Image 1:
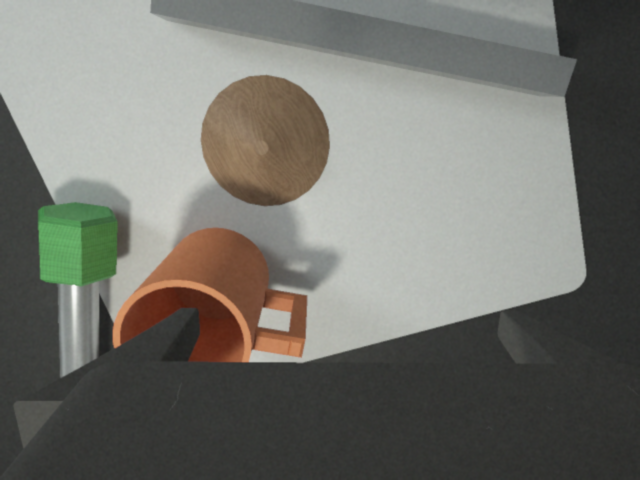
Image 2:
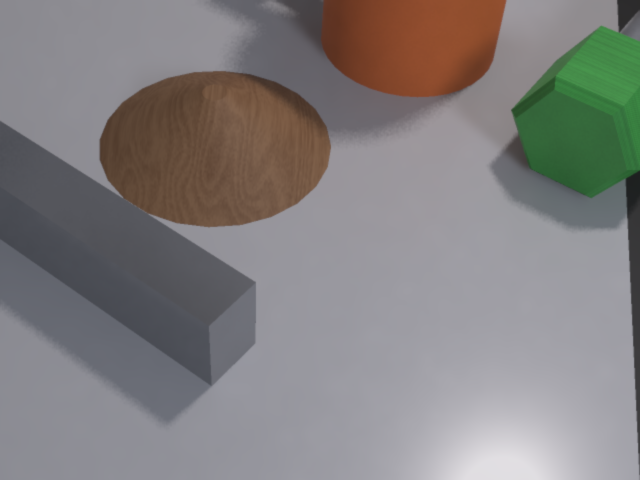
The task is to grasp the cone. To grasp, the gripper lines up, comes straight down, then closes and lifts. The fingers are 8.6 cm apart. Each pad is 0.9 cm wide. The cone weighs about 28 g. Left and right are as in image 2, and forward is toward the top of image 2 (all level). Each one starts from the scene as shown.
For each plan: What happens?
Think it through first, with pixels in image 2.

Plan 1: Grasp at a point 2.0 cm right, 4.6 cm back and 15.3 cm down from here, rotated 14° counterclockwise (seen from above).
Open fingertips: (83, 59) and (325, 106)
Their height above the table: 2.6 cm
Way in: clear.
Between the pads: nothing. They close 0.3 cm short of it.
Answer: The fingers miss it, and close on air.

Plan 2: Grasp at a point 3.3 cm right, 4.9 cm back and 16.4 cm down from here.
Open fingertips: (136, 76) and (351, 159)
Their height above the table: 1.4 cm
Way in: clear.
The fingers overlap it by 0.9 cm from their tips.
They meet a corner or a slope.
That's too steep for friction to hold.
Answer: It slips out of the fingers as they lift.
